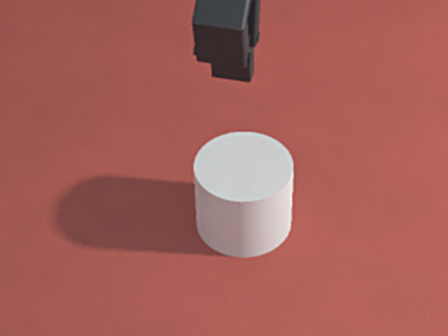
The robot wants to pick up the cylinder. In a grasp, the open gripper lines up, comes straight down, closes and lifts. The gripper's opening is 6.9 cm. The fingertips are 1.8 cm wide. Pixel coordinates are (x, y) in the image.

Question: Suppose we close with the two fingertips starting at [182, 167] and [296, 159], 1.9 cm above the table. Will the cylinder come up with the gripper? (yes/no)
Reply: no
